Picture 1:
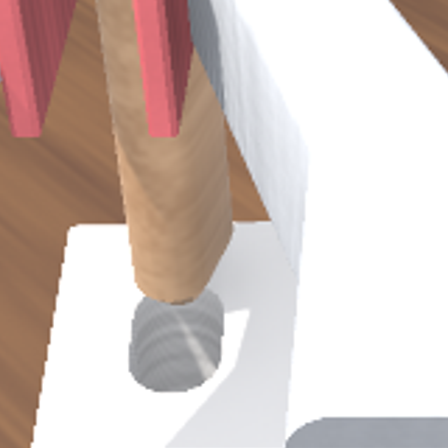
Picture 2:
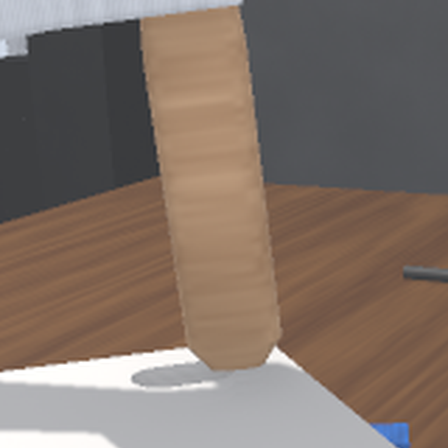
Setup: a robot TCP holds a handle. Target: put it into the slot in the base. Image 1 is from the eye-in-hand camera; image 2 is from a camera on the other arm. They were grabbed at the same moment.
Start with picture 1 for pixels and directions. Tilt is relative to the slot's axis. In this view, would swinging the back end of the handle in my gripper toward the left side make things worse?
Yes
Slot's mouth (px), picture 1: (176, 336)
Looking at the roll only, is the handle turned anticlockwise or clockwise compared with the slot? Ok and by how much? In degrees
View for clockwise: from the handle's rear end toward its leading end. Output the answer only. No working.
Clockwise, 21 deg
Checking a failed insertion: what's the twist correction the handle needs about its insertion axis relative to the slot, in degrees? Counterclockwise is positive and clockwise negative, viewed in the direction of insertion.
21°
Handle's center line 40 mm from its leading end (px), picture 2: (200, 98)
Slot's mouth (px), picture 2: (182, 374)
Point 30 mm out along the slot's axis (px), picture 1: (165, 122)
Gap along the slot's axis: 1 mm
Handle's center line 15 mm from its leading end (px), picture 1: (176, 182)
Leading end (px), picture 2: (237, 364)
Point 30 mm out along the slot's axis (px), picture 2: (170, 176)
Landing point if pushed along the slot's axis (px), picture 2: (237, 368)
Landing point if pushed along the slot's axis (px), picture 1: (187, 278)
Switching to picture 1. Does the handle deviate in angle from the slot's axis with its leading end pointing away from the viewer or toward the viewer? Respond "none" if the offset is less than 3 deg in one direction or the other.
Away
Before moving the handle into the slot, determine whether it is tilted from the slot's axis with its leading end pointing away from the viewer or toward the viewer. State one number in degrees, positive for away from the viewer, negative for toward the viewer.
5
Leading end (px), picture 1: (187, 274)
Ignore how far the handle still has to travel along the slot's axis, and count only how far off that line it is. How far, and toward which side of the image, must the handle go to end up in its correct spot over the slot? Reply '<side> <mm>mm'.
left 1mm
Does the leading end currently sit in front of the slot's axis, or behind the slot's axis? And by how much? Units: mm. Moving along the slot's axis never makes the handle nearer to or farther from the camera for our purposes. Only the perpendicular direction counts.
Behind, 9 mm
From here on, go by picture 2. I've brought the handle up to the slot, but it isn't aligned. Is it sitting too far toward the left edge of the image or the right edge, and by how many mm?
The right edge, 9 mm
